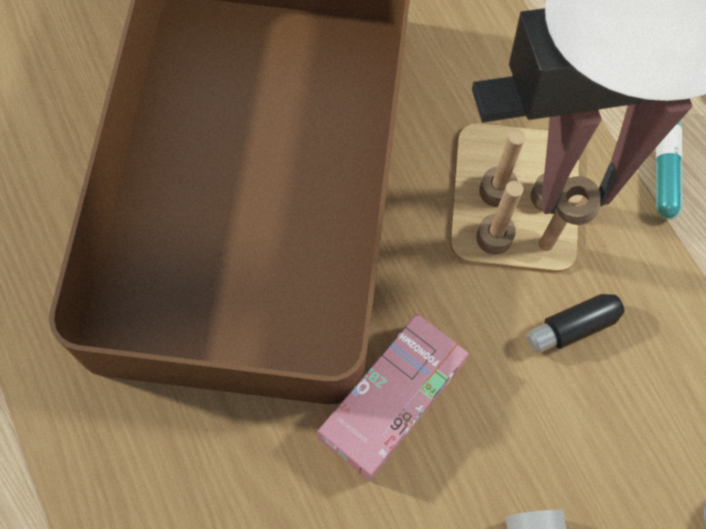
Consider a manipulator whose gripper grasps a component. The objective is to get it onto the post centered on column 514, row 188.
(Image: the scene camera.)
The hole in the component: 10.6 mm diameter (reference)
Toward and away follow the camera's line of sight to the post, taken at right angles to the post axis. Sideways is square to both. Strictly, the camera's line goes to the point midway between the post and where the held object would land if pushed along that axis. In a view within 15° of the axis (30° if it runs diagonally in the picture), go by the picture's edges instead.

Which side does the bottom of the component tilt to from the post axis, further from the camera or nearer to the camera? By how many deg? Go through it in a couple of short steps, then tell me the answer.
Bottom at (578, 205)
10 mm back along its center line: (577, 198)
If it were straight, that would be at (583, 196)
The difference has a component of 3.5 px nearer to the camera
At about 1.86 px/mm, that's 3.5 / 1.86 = 1.9 mm
Its rear end leans asin(1.9 / 10) = 11° that way, so its bottom points further from the camera
Answer: 11° further

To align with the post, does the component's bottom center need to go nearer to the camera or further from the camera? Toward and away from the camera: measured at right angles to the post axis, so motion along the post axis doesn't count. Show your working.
Bottom at (578, 205), post at (514, 188)
Gap along the axis ≈ 17.9 mm
Pushed straight on, it lands at (569, 220)
Its miss has a component of 6.0 px nearer to the camera
Scale that way ≈ 1.76 px/mm
Offset = 6.0 / 1.76 = 3.4 mm
Answer: Further

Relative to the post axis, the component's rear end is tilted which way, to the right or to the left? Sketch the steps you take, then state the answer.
Bottom at (578, 205)
10 mm back along its center line: (577, 198)
If it were straight, that would be at (583, 196)
The difference has a component of 4.3 px to the left
At about 2.14 px/mm, that's 4.3 / 2.14 = 2.0 mm
Its rear end leans asin(2.0 / 10) = 12° that way, so its bottom points to the right
Answer: Left
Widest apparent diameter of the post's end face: 17 px
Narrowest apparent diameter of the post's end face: 15 px
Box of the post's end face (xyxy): [506, 180, 523, 196]
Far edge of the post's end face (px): (518, 181)
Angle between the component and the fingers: 18°
